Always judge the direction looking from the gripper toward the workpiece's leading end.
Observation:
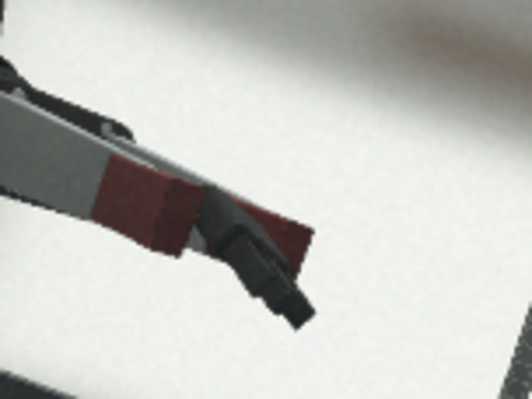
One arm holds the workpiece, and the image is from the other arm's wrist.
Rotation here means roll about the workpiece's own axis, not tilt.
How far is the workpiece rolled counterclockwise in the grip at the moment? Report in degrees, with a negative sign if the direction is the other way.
18
